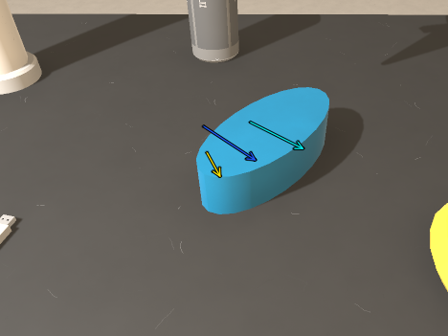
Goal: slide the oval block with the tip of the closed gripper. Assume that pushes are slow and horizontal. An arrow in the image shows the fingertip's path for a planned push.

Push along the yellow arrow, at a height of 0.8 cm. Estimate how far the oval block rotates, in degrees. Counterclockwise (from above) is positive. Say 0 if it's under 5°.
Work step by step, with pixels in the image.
The push goes from [206, 152] to [219, 176].
In the image, it goes mostly down.
The center of mass is at [267, 145]. Projected to the push's height, it's at [267, 157].
The push's line passes left of the center of mass.
Pushing down, left of the center of mass, turns it counterclockwise.
Answer: 18
